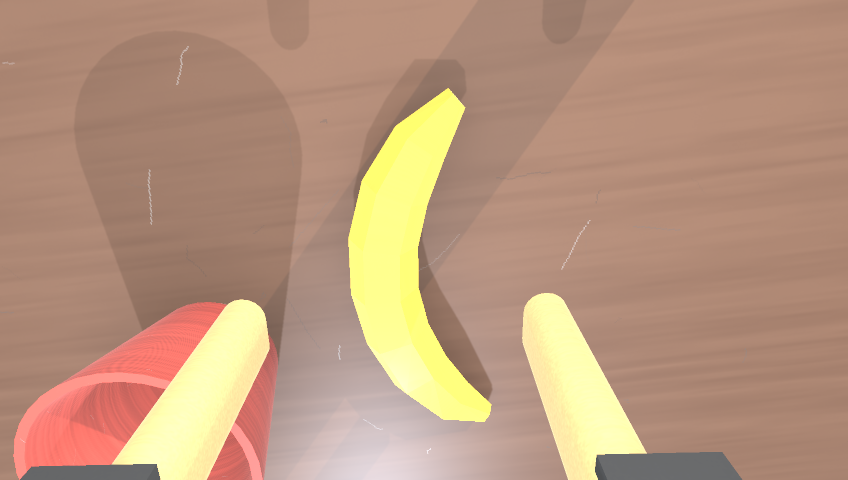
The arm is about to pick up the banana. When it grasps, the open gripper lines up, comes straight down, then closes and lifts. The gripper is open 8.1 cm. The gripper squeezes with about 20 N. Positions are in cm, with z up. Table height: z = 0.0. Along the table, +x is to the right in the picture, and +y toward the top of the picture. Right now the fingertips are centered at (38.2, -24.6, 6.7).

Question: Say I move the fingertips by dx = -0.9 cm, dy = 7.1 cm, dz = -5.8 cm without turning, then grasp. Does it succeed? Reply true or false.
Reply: false
